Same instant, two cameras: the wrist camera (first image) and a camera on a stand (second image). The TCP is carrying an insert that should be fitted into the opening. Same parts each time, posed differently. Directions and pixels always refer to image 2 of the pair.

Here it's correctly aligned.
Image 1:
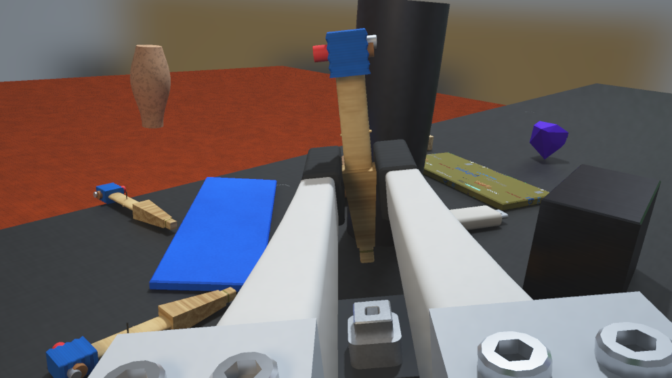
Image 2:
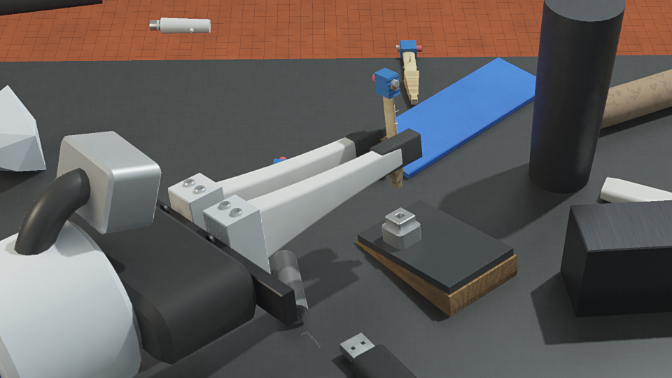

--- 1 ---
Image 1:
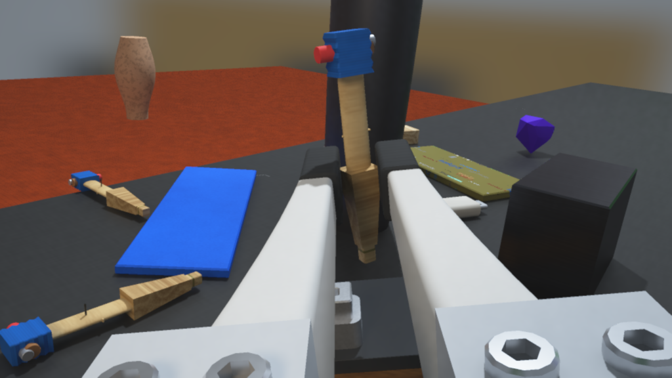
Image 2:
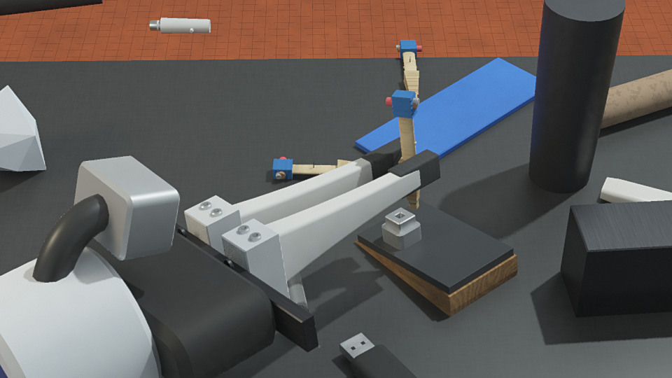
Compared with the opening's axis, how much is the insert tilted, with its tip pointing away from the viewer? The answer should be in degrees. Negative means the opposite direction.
0
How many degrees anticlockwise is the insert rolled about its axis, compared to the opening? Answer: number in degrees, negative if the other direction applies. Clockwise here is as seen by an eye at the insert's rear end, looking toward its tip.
+28
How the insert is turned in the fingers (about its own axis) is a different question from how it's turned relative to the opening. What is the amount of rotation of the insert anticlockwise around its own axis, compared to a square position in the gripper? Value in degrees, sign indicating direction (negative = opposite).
+28
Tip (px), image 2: (414, 207)

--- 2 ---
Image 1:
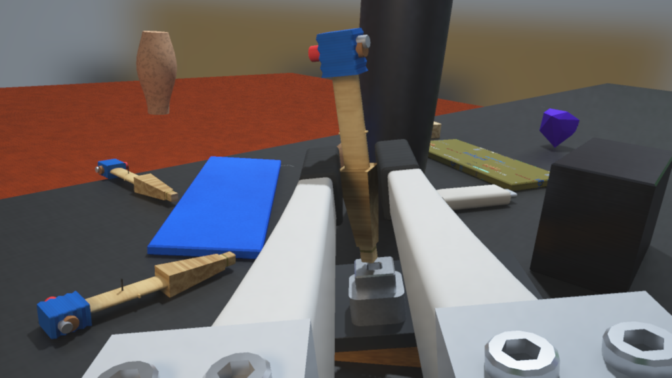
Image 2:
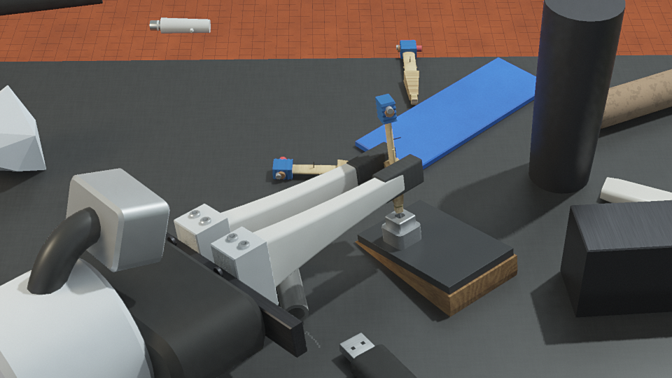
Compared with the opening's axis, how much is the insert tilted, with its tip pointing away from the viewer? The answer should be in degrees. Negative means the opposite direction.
-2
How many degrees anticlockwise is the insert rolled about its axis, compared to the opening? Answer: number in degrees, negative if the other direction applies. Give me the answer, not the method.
-23
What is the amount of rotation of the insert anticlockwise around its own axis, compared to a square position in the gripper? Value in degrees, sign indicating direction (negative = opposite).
-24
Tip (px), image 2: (398, 211)

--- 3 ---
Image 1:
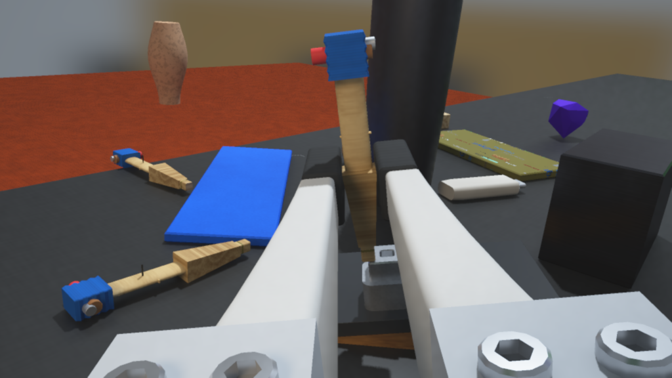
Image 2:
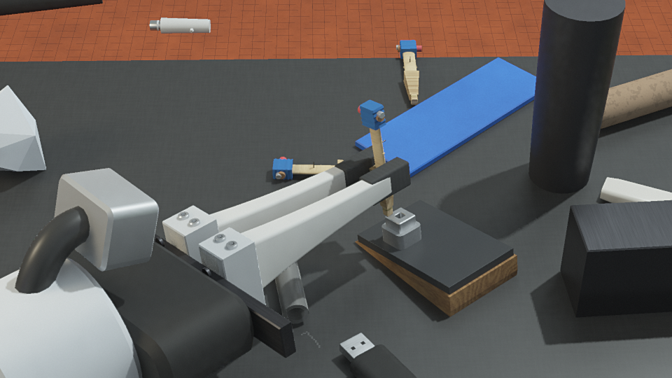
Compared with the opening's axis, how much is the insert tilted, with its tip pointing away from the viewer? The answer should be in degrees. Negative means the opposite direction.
+1
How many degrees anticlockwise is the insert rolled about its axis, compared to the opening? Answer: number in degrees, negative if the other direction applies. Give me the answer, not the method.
+2
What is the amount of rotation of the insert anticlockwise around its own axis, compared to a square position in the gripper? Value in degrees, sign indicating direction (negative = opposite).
0
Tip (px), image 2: (388, 213)

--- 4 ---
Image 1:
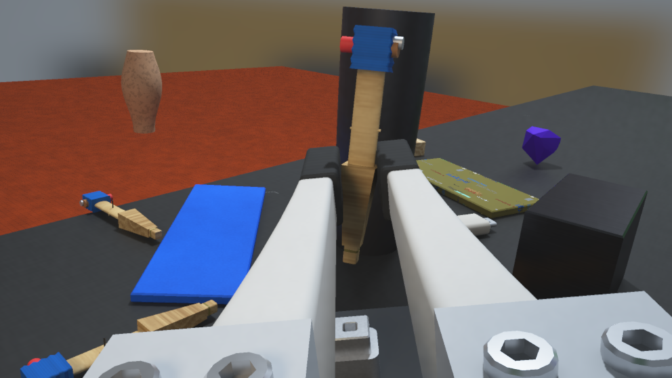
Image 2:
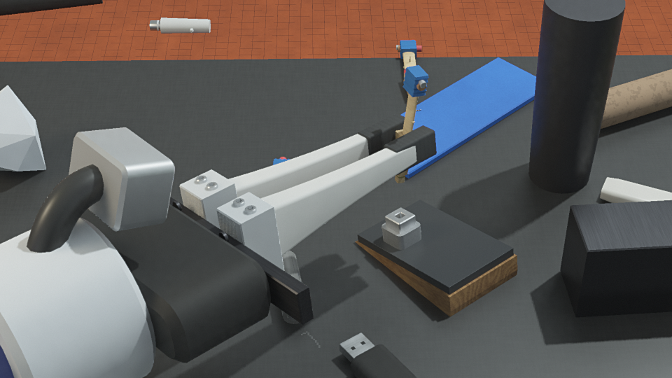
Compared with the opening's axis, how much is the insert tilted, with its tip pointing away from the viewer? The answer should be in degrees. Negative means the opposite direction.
+5
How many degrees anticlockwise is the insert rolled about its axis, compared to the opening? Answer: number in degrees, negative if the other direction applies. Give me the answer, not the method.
-14
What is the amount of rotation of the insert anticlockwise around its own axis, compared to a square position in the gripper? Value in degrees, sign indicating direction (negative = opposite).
-14
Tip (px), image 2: (399, 180)
